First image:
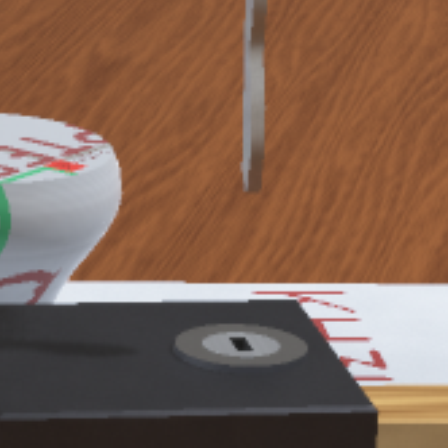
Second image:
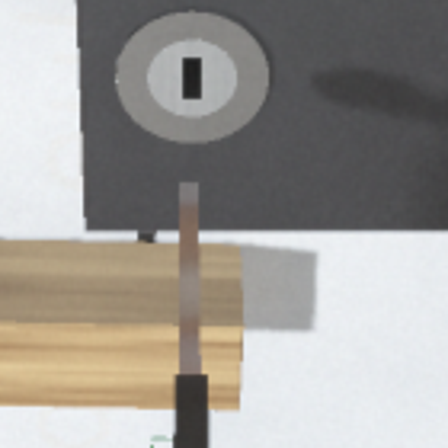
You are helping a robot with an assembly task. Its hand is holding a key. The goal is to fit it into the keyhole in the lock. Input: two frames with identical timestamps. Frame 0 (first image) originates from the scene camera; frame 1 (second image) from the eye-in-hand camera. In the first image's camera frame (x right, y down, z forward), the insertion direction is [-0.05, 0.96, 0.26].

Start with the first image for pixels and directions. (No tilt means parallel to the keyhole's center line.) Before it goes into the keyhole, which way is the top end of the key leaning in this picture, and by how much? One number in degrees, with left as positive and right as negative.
2°
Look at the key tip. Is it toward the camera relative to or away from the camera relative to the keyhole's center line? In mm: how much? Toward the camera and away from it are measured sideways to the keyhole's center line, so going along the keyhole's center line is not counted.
0.4 mm toward
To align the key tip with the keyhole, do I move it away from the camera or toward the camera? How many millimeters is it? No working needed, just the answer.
0.4 mm away
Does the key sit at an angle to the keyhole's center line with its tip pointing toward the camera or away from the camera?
toward
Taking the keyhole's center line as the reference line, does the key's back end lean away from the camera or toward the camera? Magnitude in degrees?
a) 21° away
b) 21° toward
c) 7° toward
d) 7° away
d
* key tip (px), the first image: (252, 191)
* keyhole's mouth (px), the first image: (241, 344)
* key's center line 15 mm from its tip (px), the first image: (254, 95)
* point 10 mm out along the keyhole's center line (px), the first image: (244, 283)
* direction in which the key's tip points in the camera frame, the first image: [-0.02, 0.99, 0.15]
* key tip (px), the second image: (188, 188)
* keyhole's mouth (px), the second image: (192, 78)
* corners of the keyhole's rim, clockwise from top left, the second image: (182, 57), (201, 57), (201, 99), (182, 99)
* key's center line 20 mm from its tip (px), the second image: (189, 318)
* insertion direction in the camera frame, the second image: [0.00, -0.41, 0.91]
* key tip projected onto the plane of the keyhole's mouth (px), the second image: (189, 75)
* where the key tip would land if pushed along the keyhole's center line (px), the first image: (244, 345)
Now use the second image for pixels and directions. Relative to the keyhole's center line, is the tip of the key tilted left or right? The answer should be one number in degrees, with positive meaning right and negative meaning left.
0
